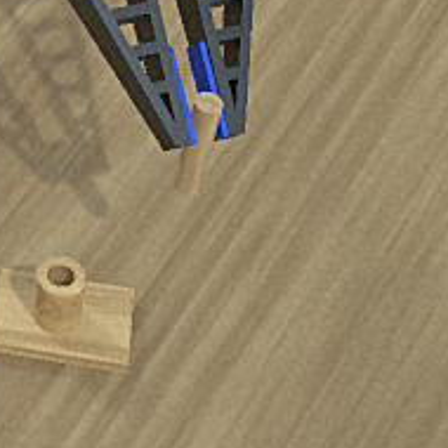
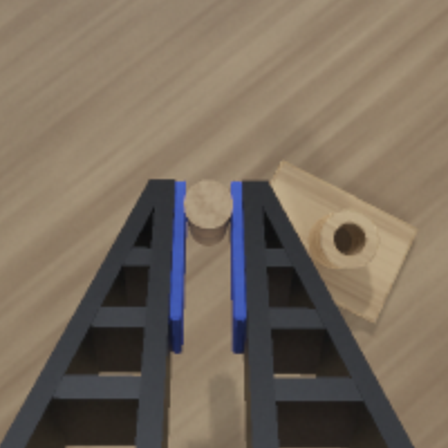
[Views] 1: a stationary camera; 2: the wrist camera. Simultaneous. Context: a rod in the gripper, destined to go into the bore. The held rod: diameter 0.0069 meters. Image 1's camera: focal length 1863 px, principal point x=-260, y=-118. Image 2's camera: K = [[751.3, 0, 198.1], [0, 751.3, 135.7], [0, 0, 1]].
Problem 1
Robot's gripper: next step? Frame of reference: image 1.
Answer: Swing the rod's tail end 3° left, pivoting on its tip. Shift the rod 28.4 mm left and 14.6 mm toward the camera. Then push it straight in.
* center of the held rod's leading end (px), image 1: x=187, y=184
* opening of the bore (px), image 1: x=61, y=275
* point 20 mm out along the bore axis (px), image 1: x=66, y=226
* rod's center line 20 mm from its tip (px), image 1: x=200, y=135
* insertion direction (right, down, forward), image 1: [0.04, 0.76, 0.65]
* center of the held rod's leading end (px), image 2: x=208, y=227
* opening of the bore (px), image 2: x=350, y=239
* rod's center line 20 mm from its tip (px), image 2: x=208, y=214
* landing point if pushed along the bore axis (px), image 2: x=204, y=232
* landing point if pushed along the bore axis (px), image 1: x=175, y=252
